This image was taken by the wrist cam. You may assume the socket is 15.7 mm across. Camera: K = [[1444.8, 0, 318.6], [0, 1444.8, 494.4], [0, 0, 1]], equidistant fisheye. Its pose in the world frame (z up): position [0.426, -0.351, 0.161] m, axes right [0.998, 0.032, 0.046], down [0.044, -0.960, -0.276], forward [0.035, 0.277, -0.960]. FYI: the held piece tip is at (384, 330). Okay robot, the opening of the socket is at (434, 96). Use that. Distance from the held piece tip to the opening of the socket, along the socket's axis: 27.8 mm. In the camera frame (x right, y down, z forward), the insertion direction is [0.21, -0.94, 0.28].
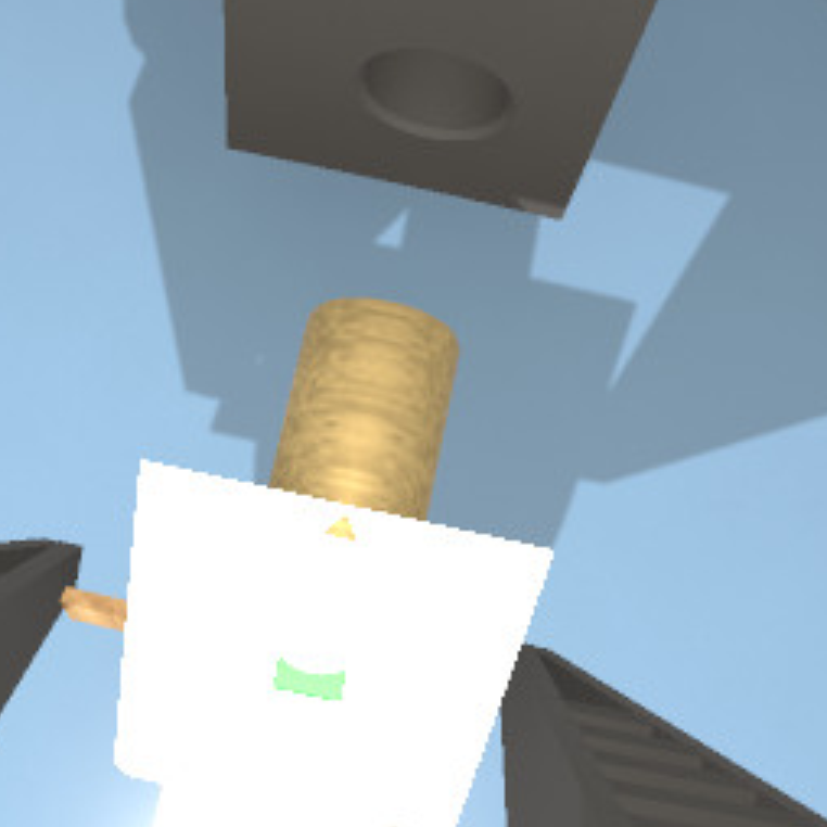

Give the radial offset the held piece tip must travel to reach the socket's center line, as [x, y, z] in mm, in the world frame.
[-0.1, 0.0, -0.2]
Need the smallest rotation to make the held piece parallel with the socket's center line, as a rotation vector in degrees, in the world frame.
[-1, 0, 0]
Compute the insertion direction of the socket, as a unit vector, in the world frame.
[0.18, 0.98, 0.00]
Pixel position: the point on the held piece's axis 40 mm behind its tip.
(297, 732)
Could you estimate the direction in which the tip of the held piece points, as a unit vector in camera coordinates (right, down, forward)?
[0.21, -0.94, 0.27]
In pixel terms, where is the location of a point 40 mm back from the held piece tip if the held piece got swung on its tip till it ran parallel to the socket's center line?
(297, 731)
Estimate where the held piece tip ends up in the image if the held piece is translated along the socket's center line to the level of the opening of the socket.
(435, 95)
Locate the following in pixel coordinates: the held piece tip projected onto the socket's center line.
(383, 331)
